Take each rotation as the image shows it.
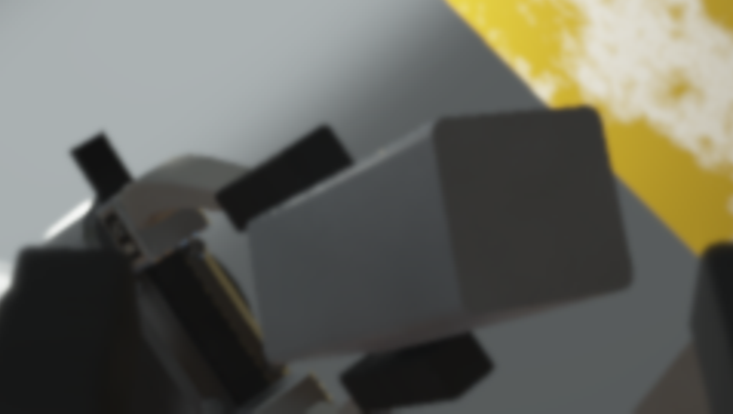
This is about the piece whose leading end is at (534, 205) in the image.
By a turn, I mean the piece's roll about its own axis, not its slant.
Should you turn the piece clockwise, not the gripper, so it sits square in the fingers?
no
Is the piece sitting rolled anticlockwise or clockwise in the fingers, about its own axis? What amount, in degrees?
clockwise, 27.3°
